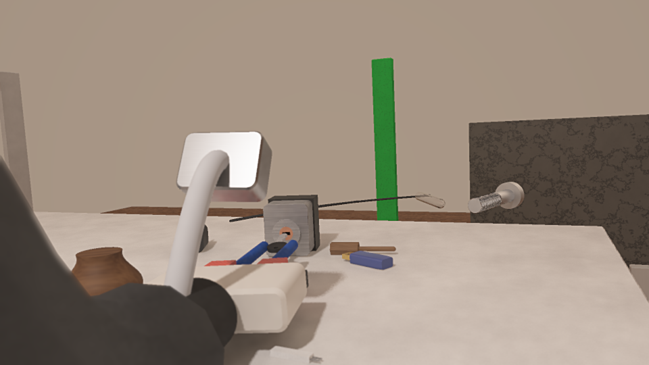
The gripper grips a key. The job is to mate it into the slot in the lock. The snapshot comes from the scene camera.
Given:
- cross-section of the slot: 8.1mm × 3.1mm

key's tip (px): [284, 234]
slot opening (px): [286, 233]
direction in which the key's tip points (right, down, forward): [0.12, -0.25, 0.96]
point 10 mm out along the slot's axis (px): [283, 235]
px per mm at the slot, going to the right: 1.0

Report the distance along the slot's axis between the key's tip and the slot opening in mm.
Unclear at this size: about 0 to 39 mm. A closer look would settle it.
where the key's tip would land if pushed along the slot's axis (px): [287, 232]
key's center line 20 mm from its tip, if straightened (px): [279, 239]

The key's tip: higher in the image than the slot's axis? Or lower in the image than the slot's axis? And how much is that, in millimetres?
1.2 mm higher

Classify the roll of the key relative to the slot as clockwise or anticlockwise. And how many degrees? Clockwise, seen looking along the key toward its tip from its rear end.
Unclear from this view: somewhere between 24° clockwise and 7° anticlockwise. A closer look or another angle would help.

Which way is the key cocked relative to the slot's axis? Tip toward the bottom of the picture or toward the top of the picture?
up
